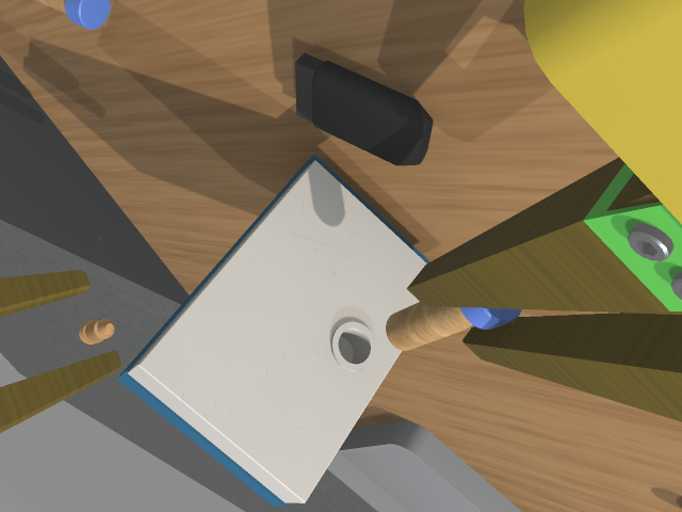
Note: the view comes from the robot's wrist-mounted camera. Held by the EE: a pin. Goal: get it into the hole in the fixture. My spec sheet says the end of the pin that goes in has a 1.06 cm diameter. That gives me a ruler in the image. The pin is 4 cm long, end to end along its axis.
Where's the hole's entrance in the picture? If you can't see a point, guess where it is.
(354, 345)

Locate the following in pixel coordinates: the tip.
(400, 332)

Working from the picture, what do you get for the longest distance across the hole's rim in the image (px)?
36 px

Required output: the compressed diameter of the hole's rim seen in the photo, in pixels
32 px

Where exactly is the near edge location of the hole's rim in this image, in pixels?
(339, 351)

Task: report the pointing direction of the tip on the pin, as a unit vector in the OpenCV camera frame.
[-0.50, 0.31, 0.81]

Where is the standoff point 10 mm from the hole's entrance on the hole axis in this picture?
(370, 339)

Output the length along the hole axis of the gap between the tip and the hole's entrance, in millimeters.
24 mm

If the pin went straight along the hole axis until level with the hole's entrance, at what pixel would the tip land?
(358, 347)

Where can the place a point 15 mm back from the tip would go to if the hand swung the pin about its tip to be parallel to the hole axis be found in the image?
(430, 320)

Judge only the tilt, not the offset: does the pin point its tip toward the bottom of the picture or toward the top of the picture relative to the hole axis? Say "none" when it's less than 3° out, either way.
none

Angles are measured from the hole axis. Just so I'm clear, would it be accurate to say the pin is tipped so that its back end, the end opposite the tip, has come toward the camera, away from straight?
No

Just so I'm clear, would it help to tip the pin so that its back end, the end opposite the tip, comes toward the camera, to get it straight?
Yes

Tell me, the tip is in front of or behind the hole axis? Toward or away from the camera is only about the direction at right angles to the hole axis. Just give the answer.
behind

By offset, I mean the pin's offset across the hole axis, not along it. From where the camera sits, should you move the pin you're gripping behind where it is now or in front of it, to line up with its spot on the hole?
In front

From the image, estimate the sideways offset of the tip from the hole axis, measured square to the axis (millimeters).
1 mm
